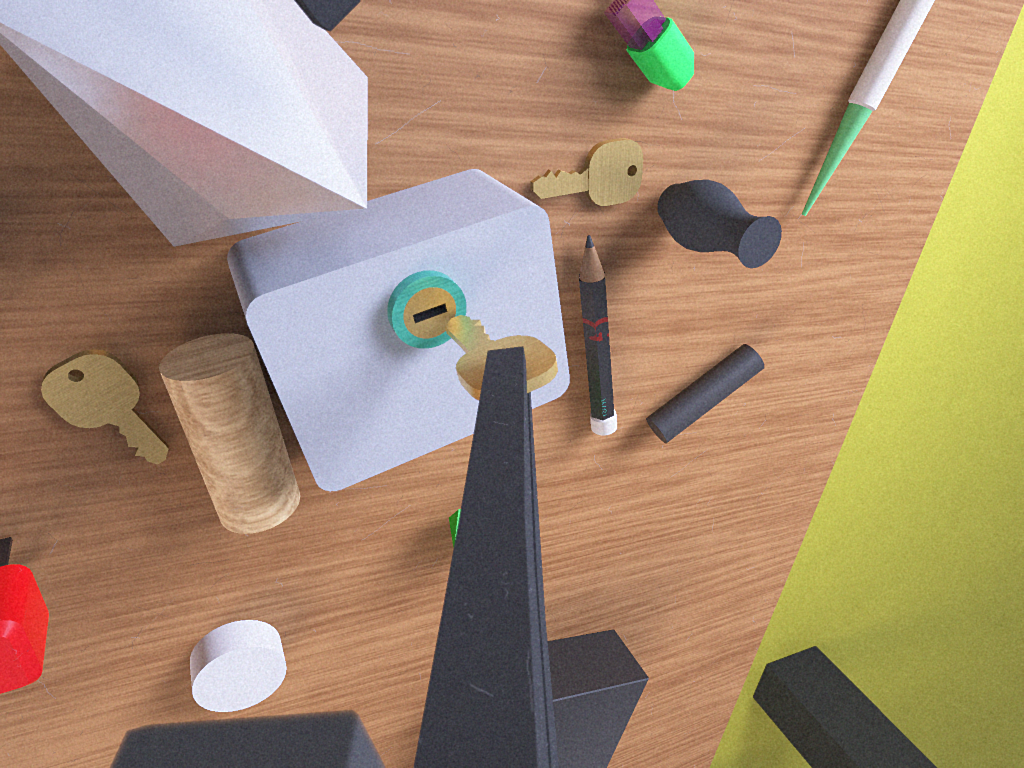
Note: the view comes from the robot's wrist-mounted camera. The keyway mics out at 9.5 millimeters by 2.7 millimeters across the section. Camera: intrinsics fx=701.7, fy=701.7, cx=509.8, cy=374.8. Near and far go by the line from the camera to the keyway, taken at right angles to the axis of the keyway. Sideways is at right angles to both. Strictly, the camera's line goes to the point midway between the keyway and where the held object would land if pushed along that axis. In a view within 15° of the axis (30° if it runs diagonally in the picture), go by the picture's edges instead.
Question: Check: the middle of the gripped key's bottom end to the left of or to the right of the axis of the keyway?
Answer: right
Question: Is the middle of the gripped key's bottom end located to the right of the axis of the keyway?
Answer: yes
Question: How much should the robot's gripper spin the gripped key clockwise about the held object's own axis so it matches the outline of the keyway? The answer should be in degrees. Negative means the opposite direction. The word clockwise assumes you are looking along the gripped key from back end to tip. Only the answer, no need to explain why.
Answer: -0.1
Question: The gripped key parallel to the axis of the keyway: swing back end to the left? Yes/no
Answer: yes
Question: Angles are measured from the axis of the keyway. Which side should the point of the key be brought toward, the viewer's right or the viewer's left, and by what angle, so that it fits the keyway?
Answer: The viewer's right, 2.2°
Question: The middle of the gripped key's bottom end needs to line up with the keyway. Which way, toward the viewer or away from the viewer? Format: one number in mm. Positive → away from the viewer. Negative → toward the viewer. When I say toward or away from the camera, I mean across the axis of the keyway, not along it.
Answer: -6.1
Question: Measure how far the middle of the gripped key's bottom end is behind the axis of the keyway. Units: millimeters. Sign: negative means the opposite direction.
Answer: 6.1
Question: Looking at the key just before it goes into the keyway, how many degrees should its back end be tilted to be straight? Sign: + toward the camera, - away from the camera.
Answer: -2.9°
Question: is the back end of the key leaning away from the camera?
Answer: no
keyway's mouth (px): (430, 313)
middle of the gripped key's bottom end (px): (456, 320)
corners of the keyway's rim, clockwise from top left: (412, 314), (445, 303), (447, 311), (414, 323)
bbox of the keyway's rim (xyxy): [412, 303, 447, 323]
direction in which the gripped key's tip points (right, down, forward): [-0.43, -0.41, 0.81]
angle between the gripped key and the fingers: 27.2°
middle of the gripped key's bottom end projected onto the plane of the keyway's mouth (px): (454, 317)
